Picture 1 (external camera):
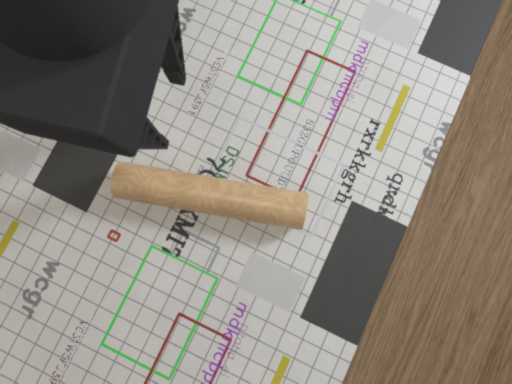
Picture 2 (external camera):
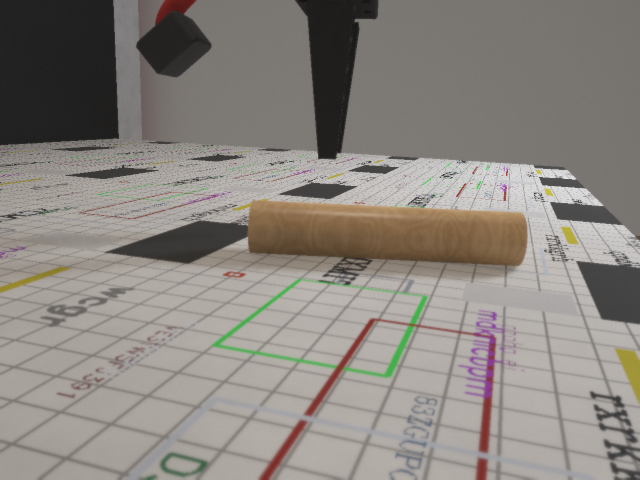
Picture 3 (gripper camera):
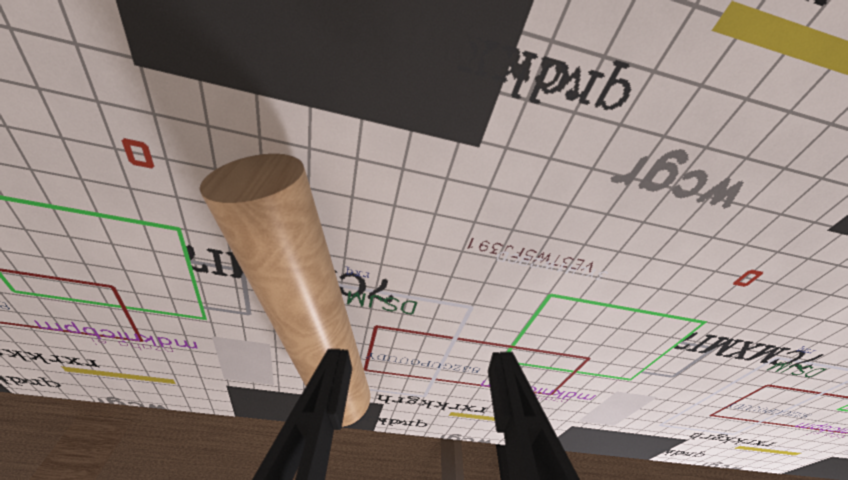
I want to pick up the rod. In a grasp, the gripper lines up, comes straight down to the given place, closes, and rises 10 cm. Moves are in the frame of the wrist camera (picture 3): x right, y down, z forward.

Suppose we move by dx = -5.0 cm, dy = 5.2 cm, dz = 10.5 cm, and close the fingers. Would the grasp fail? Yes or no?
No

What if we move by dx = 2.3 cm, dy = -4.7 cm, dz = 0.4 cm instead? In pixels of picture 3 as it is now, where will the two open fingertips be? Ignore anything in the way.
(423, 209) and (557, 212)
